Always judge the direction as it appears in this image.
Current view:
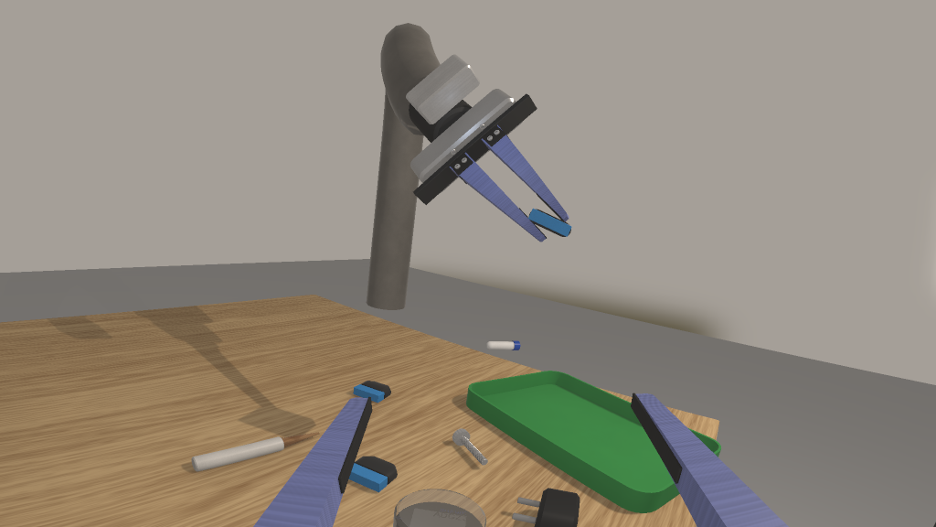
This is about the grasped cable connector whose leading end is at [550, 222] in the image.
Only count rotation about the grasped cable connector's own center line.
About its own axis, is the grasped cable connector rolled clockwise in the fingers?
no
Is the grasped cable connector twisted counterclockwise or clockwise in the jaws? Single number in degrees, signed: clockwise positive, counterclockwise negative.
-24
